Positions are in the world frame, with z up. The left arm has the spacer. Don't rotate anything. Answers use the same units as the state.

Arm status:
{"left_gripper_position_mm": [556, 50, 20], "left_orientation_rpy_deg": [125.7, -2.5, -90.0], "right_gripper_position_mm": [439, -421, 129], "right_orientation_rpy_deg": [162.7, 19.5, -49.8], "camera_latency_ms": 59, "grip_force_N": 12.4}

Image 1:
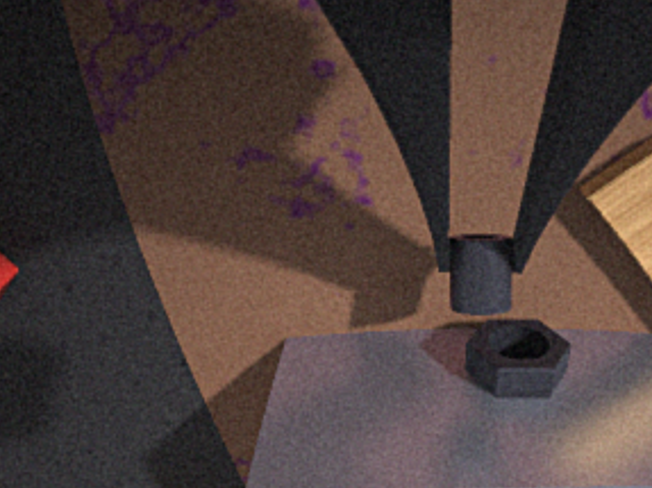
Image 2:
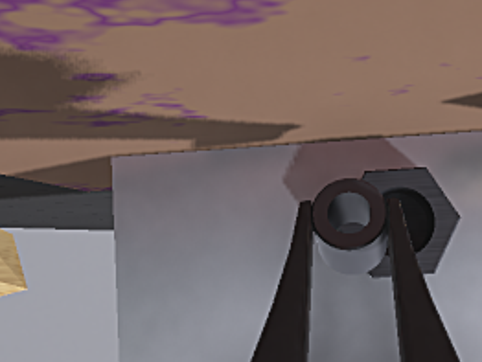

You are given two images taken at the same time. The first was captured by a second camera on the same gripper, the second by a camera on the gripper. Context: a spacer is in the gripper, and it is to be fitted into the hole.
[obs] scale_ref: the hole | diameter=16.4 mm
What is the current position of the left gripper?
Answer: [556, 50, 20]
